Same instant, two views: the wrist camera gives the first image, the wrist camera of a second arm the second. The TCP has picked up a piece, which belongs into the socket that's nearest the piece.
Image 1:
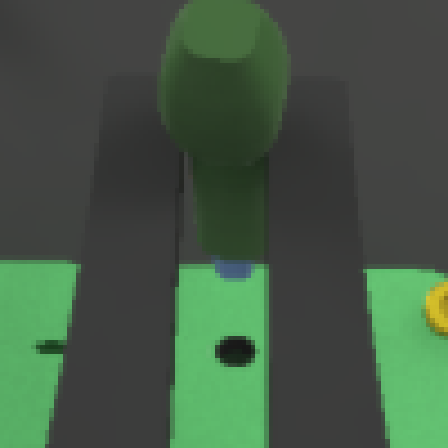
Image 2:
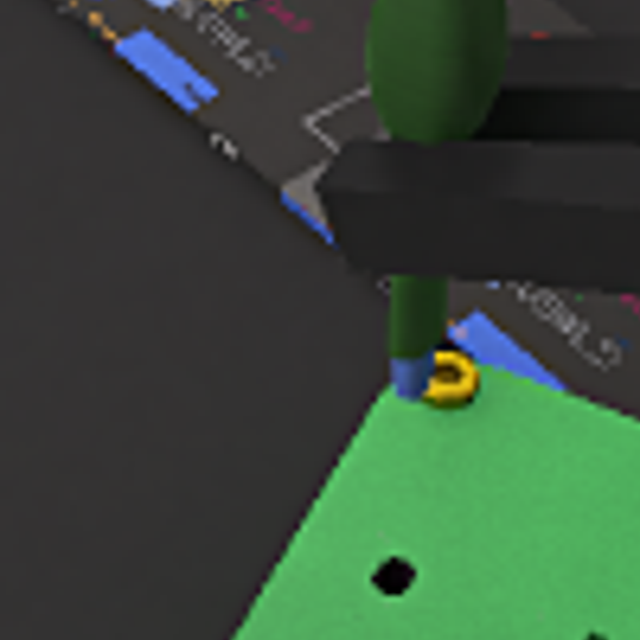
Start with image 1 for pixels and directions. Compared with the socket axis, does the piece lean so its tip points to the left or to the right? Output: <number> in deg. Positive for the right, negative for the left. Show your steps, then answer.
Tip at (234, 267)
30 mm back along its center line: (227, 139)
If it were straight, that would be at (235, 151)
The difference has a component of 8.1 px to the left
At about 11.57 px/mm, that's 8.1 / 11.57 = 0.7 mm
Its rear end leans asin(0.7 / 30) = 1° that way, so its tip points to the right
Answer: 1

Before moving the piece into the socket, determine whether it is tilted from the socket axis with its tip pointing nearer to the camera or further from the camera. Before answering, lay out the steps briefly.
If it were straight, the piece would be seen about 19° from end-on
It's seen about 22° from end-on
Its rear end leans 22 - 19 = 3° further from the camera, so its tip points nearer to the camera
Answer: nearer

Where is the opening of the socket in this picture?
(235, 351)

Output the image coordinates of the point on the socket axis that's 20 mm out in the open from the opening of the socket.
(236, 297)

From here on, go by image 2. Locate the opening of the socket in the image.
(394, 576)

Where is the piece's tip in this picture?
(412, 386)

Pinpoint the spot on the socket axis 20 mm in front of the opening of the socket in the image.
(414, 440)

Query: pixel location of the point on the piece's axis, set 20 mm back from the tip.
(424, 227)

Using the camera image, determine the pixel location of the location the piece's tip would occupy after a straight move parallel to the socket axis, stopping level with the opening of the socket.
(385, 575)

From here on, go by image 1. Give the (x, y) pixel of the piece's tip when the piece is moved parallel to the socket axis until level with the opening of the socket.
(233, 344)
